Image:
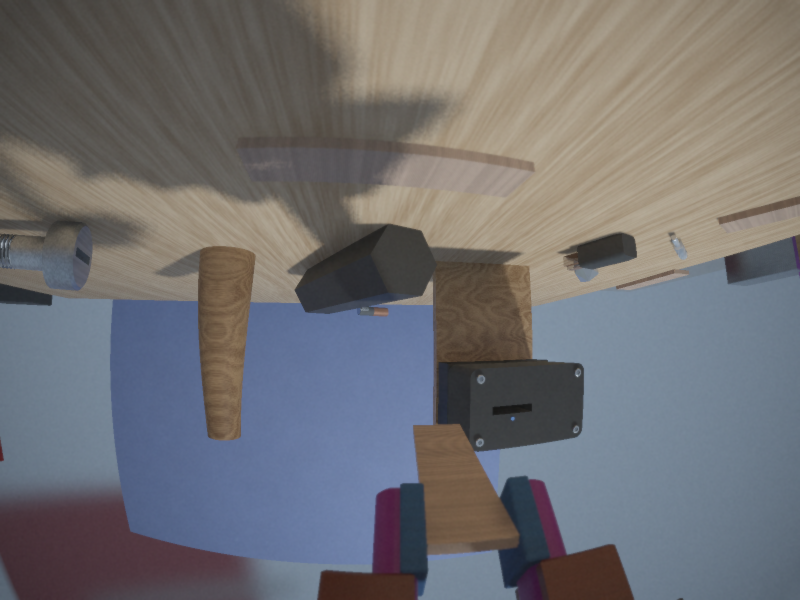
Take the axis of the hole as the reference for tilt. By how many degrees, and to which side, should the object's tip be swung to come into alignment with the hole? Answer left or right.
8 degrees, left
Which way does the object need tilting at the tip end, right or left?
Left
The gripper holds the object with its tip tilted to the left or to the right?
The tip is tilted to the right.
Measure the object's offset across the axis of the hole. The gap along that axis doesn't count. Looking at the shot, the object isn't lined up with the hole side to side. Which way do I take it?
Right
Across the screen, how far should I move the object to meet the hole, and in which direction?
43.5 mm to the right
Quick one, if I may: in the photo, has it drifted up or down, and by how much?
Down, 6.0 mm
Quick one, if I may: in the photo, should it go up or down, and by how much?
Up, 6.0 mm
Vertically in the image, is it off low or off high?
Low
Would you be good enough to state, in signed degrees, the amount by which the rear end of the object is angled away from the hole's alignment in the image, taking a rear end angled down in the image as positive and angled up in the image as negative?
+5°
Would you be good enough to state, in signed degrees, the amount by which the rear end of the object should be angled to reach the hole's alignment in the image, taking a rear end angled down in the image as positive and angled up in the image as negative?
-5°
